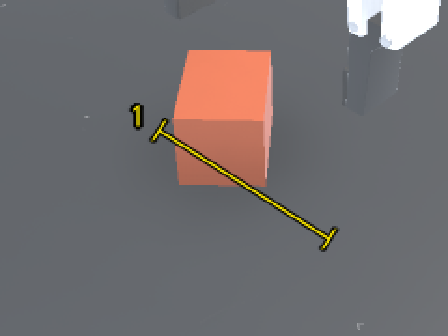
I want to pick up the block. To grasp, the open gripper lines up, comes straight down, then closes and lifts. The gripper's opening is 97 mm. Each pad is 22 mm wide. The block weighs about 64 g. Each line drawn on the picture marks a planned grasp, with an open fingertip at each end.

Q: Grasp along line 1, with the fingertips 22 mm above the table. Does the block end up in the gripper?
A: No
